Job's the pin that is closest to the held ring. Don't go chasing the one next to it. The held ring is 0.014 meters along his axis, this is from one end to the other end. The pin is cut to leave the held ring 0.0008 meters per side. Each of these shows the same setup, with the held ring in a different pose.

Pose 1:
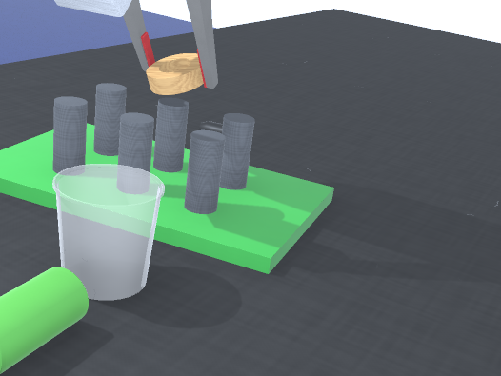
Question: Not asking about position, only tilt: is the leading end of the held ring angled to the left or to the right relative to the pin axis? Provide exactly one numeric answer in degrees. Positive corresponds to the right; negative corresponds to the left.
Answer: 19
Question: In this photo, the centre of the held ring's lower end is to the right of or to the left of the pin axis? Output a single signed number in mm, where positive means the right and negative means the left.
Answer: 3
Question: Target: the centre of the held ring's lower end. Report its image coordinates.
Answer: (179, 82)
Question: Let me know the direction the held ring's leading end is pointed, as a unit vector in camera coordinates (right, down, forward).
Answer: [0.19, 0.81, 0.55]

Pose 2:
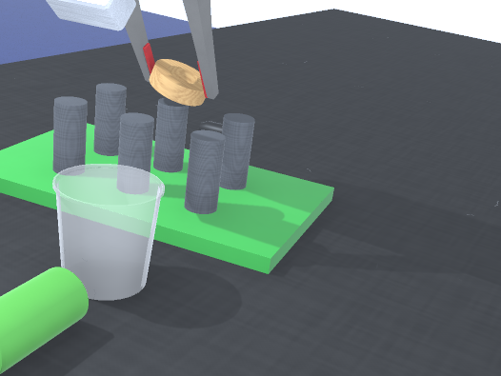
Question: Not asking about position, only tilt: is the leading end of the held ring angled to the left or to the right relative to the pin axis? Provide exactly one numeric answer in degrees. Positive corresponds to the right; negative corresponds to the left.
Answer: -17
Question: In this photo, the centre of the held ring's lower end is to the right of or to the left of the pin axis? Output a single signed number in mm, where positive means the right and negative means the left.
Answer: 2
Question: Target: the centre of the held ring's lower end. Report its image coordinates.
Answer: (176, 89)
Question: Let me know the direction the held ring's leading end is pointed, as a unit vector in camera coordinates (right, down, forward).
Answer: [-0.42, 0.77, 0.49]

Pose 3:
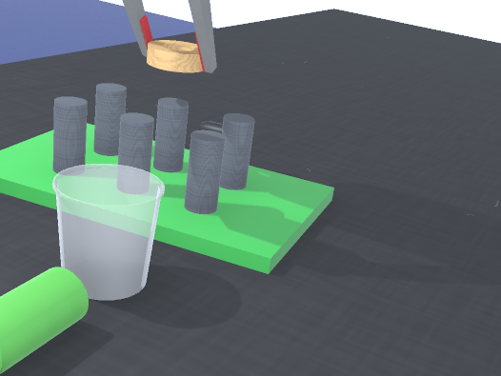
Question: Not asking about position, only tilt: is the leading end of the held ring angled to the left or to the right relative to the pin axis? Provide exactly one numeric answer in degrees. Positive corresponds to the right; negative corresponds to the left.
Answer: 0
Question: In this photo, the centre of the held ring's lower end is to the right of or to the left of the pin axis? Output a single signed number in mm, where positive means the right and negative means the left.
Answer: 0
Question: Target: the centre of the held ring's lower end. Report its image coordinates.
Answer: (176, 65)
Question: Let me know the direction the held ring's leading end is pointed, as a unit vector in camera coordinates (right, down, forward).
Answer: [-0.13, 0.90, 0.41]
